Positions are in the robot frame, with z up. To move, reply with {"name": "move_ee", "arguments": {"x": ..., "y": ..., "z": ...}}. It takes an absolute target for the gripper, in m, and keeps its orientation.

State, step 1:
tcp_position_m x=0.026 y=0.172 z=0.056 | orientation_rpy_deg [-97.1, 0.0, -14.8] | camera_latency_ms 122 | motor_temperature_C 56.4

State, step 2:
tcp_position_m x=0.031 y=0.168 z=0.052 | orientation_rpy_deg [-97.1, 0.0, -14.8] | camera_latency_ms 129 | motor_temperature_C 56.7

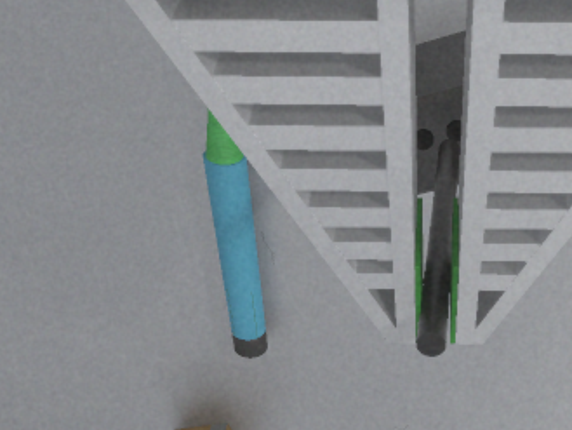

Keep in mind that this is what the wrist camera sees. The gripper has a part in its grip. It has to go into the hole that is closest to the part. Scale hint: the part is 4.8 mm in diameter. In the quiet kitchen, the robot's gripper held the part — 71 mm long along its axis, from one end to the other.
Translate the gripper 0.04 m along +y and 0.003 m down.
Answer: {"name": "move_ee", "arguments": {"x": 0.031, "y": 0.208, "z": 0.049}}
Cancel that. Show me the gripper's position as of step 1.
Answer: x=0.026 y=0.172 z=0.056
